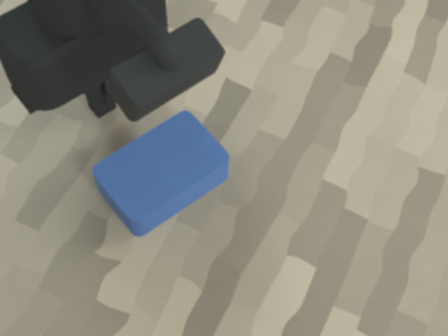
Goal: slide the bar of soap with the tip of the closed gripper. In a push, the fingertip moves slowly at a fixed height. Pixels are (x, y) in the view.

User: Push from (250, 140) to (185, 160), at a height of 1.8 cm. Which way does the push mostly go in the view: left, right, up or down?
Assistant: left

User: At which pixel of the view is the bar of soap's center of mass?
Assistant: (162, 172)

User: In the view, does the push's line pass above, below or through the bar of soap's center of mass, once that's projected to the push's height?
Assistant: Through it

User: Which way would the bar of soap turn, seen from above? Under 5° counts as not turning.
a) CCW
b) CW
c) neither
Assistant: c
